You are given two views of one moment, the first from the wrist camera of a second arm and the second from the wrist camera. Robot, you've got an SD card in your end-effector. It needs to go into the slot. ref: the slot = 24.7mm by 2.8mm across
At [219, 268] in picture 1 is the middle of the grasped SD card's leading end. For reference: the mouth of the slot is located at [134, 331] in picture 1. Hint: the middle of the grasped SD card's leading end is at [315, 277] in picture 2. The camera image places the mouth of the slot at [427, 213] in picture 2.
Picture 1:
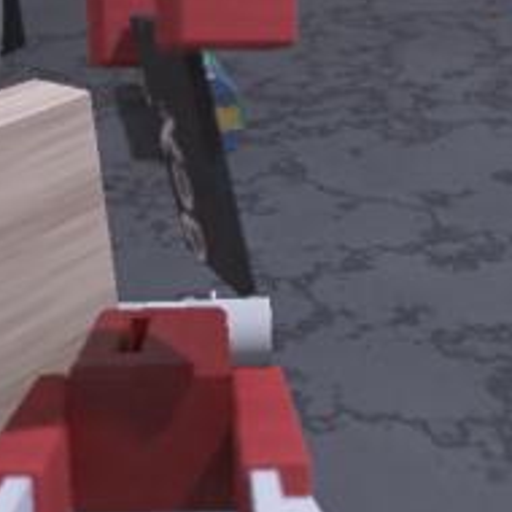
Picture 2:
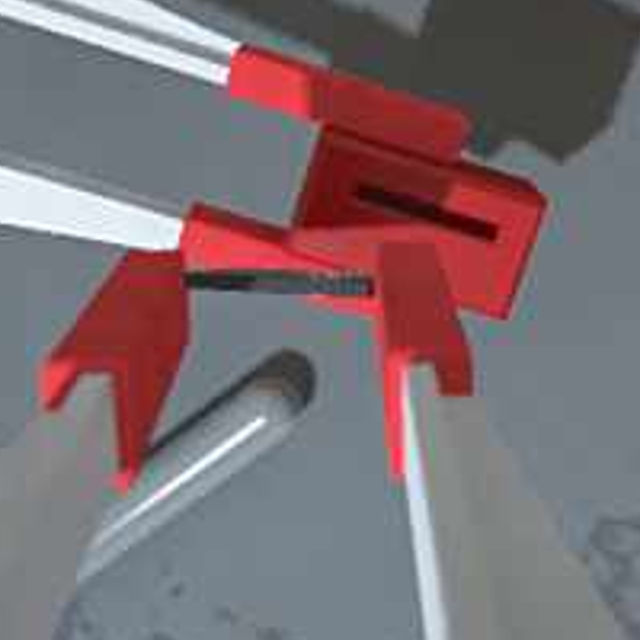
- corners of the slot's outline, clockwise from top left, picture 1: [132, 314], [149, 314], [138, 351], [117, 352]
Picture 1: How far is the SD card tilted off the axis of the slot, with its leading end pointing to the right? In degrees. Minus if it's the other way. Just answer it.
12
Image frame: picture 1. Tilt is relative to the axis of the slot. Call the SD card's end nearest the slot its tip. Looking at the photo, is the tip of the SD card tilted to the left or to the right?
To the right.
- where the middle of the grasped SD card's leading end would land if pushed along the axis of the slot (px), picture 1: [221, 354]
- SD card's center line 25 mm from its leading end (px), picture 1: [173, 78]
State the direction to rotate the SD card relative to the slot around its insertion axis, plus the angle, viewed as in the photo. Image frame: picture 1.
clockwise, 16°
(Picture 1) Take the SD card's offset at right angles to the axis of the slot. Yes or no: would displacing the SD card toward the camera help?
No
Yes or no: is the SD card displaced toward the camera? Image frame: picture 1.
Yes
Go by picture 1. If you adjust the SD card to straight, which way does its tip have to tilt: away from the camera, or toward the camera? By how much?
Toward the camera, 12 degrees
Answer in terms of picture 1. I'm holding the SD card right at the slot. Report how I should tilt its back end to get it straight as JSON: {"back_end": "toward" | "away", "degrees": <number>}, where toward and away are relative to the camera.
{"back_end": "away", "degrees": 12}
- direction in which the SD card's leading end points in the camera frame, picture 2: [0.10, 0.05, 0.99]
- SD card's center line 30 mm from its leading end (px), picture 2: [278, 284]
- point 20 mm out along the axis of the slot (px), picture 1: [128, 196]
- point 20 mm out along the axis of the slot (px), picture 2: [437, 244]
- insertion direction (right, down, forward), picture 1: [0.03, 0.98, 0.22]
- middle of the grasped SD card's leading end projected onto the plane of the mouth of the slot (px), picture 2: [316, 257]
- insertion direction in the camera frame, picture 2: [-0.04, -0.21, 0.98]
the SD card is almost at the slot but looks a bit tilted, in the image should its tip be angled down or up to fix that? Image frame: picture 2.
its tip should be angled up.
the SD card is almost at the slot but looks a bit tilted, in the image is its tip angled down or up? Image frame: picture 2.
its tip is angled down.
